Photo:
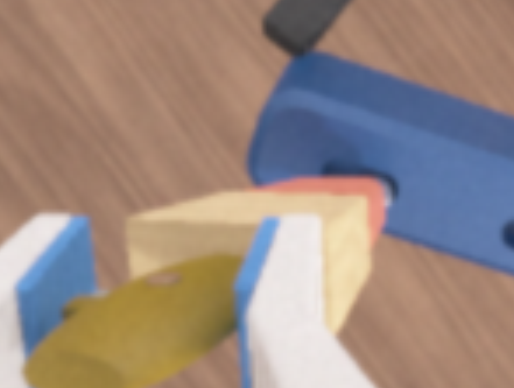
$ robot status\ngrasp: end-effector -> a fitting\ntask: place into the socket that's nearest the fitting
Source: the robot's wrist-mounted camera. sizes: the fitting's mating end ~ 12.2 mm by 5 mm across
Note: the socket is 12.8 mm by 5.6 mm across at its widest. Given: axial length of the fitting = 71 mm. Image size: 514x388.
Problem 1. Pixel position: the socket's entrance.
(359, 182)

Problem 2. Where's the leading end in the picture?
(355, 192)

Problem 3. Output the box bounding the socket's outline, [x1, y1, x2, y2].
[320, 158, 398, 205]

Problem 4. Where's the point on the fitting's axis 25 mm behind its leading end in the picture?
(284, 238)

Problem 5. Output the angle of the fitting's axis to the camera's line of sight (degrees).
27°

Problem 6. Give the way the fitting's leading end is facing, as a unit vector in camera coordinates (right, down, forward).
[0.30, -0.20, 0.93]

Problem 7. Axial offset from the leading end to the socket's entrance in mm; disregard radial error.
4.7 mm

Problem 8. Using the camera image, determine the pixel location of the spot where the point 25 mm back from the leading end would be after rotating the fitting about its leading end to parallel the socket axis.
(340, 260)

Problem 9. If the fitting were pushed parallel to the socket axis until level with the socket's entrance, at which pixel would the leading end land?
(358, 181)

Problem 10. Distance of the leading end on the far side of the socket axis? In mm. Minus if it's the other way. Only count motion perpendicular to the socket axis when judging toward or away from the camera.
0.0

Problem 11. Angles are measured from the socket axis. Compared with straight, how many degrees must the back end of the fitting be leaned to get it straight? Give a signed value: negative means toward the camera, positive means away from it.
+2°

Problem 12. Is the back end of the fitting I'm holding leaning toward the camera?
Yes.

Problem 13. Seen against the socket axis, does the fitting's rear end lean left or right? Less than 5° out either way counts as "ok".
left

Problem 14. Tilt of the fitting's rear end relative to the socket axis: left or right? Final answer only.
left

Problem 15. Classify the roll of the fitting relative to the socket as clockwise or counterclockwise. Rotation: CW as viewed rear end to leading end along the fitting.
counterclockwise

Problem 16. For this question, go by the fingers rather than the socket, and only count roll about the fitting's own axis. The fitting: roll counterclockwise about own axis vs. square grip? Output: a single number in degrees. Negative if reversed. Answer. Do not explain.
+3

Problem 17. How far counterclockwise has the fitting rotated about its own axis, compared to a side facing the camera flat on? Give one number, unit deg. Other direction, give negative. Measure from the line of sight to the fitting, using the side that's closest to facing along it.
-32
